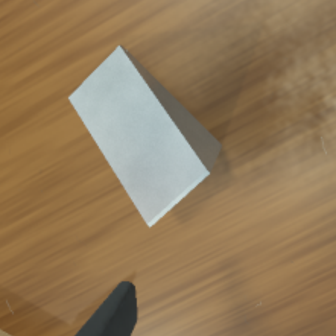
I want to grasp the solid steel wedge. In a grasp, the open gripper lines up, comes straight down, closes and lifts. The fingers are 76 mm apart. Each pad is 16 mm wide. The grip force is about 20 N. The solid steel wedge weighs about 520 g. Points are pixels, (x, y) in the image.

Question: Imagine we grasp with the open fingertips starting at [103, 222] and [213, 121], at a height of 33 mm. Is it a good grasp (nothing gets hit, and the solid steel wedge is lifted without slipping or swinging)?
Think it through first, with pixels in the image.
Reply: Way in: clear.
The fingers overlap it by 5 mm from their tips.
Width at the pads: 39 mm
Once gripped, the pads press on it head-on.
Weight: about 520 g
Center of mass: [154, 143], 14 mm horizontally from the middle of where it's gripped
The pads can hold that.
Answer: Yes
